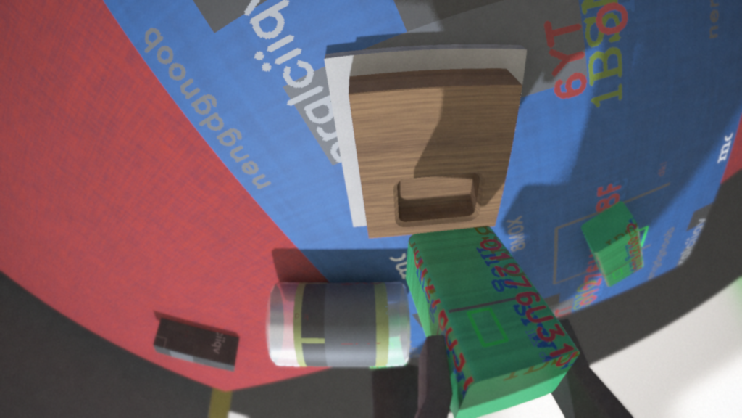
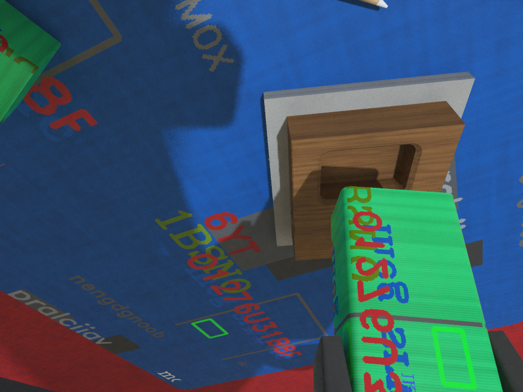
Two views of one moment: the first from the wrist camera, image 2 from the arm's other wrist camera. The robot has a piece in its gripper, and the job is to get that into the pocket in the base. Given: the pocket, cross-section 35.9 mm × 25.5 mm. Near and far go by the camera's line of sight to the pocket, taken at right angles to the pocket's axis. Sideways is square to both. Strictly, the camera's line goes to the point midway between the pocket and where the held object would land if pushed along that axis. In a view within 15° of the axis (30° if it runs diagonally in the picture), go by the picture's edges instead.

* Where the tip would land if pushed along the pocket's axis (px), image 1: (438, 211)
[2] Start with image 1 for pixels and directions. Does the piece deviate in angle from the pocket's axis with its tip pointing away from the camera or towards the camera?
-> Away
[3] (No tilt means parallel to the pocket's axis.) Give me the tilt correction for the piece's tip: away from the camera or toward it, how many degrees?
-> Toward the camera, 11°
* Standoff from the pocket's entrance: 25 mm
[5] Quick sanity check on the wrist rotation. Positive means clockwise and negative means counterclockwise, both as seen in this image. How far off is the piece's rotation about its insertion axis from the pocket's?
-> 6°
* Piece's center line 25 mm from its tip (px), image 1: (472, 298)
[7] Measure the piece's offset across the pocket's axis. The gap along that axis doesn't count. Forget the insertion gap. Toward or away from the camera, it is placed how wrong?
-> Too far away from the camera
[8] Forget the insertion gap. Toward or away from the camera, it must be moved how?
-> Toward the camera
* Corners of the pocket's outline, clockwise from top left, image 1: (397, 182), (482, 175), (475, 218), (399, 225)
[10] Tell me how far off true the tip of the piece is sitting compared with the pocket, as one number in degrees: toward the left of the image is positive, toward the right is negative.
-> 10°
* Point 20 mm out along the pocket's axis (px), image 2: (380, 212)
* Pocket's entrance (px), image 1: (439, 201)
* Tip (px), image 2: (387, 209)
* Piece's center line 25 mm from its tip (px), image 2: (396, 281)
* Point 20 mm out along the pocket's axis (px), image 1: (448, 235)
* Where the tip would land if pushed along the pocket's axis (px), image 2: (368, 163)
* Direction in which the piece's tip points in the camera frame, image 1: [-0.15, -0.50, 0.85]
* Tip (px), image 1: (448, 254)
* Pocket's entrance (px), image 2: (366, 176)
